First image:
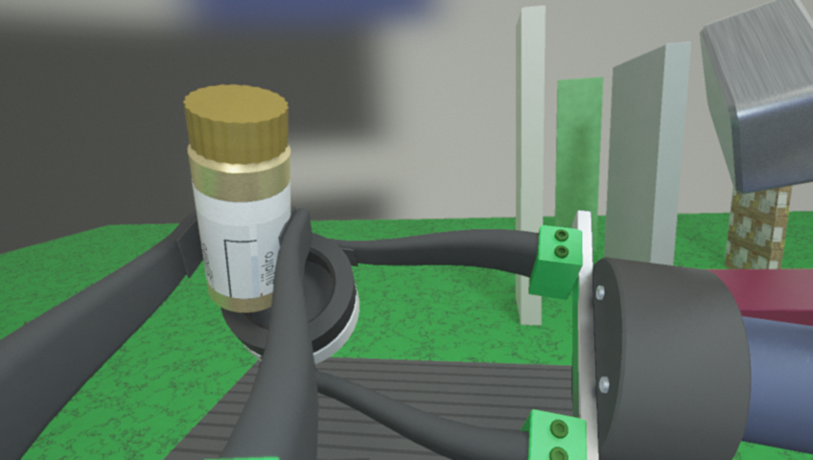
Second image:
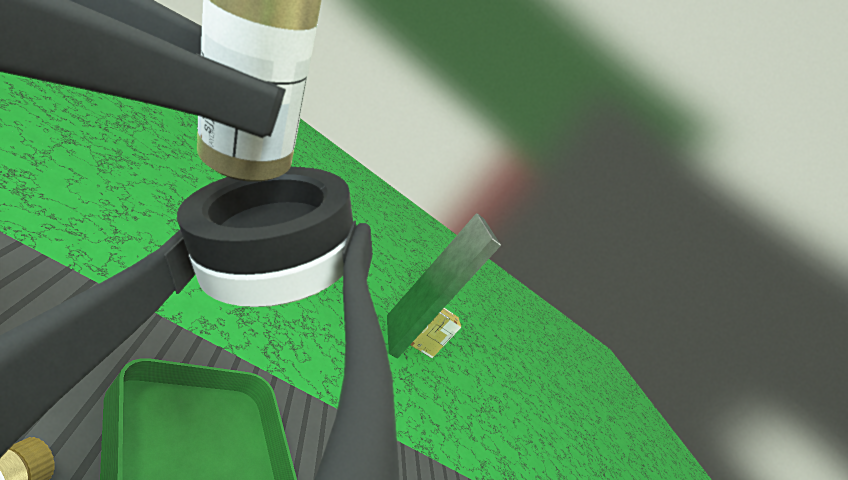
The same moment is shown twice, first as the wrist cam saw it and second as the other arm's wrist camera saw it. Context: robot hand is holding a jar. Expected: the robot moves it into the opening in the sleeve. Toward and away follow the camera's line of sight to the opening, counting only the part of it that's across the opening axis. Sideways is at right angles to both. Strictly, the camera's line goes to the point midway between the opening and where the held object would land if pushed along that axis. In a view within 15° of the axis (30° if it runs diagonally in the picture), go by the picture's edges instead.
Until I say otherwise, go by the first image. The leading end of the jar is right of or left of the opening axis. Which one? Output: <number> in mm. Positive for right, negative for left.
-12.1
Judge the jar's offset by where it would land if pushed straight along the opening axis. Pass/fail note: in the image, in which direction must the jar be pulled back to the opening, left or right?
Right
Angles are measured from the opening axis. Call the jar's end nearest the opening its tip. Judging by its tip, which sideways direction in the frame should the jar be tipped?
Right
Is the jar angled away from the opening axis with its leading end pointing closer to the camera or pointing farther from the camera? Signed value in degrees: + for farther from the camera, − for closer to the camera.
-10
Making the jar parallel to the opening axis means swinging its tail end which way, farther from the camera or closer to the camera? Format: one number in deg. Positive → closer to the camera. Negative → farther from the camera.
10
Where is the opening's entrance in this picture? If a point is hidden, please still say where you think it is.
(287, 285)
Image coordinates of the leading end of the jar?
(250, 287)
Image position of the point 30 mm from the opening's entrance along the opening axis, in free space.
(266, 243)
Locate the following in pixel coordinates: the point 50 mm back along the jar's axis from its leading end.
(242, 169)
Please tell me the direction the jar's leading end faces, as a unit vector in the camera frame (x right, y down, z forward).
[-0.16, 0.80, 0.59]
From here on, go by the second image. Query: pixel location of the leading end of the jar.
(245, 159)
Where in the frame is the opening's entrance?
(266, 198)
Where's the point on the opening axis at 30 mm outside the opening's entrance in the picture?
(245, 102)
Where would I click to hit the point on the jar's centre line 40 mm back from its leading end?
(260, 35)
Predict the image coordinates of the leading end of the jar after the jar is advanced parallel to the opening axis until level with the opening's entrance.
(251, 186)
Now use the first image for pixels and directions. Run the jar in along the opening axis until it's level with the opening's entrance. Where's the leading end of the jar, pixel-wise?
(257, 298)
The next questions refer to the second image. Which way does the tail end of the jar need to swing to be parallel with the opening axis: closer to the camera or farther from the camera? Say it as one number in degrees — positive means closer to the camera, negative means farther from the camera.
-14
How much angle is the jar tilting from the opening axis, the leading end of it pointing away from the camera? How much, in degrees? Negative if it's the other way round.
14
